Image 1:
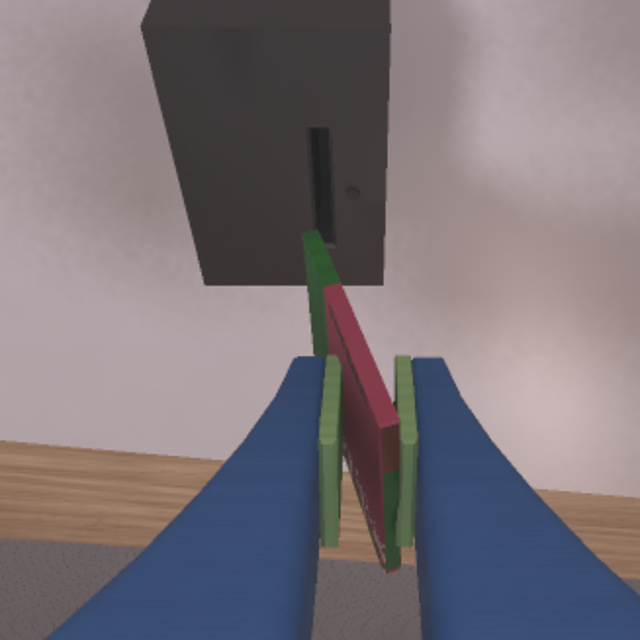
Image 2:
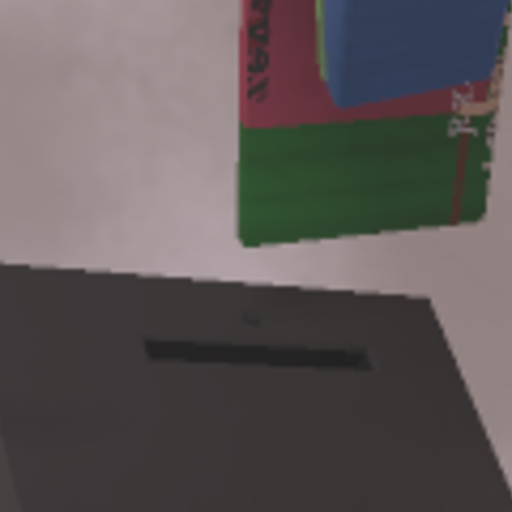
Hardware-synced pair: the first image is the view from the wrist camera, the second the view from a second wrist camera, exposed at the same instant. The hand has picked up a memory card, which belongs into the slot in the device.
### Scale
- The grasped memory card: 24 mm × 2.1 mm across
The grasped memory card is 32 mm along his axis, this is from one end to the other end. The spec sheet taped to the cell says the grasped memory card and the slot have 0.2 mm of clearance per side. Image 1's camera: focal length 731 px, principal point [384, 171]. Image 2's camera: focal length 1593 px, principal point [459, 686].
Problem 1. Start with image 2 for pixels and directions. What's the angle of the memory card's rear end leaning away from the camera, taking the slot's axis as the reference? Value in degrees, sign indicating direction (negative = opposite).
7
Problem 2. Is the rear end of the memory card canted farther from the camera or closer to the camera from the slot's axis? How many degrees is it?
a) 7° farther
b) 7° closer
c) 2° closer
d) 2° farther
a
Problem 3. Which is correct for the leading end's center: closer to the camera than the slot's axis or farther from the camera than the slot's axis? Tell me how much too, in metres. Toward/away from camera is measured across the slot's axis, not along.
Farther, 0.0021 m
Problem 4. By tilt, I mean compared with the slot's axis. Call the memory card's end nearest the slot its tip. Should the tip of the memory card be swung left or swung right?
It should be swung left.
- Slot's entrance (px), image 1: [322, 192]
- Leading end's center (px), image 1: [316, 302]
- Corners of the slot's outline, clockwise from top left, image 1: [309, 130], [328, 130], [333, 246], [317, 246]
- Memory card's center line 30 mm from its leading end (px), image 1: [385, 488]
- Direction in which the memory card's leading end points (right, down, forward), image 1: [-0.31, -0.49, 0.81]
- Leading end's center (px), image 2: [363, 230]
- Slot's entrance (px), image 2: [264, 352]
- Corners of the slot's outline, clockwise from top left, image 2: [145, 336], [368, 348], [375, 367], [151, 356]
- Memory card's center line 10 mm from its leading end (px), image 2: [371, 126]
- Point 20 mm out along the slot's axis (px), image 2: [337, 201]
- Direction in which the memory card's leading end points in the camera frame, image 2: [-0.11, 0.73, 0.67]
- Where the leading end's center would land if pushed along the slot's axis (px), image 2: [300, 355]
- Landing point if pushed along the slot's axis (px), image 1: [322, 210]
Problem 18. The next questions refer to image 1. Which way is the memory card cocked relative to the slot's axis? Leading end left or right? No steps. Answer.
Left
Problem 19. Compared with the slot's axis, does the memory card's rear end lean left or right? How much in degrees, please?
Right, 16°
